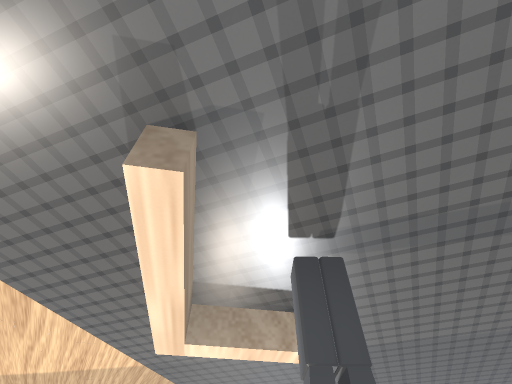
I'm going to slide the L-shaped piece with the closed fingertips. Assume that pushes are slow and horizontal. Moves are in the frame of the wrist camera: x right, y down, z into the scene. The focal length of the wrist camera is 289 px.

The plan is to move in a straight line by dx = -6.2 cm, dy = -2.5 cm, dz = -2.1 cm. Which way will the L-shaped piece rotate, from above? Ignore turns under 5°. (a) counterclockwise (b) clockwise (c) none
a

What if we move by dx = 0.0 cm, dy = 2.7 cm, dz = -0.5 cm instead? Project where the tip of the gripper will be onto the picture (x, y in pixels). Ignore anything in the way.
(318, 340)
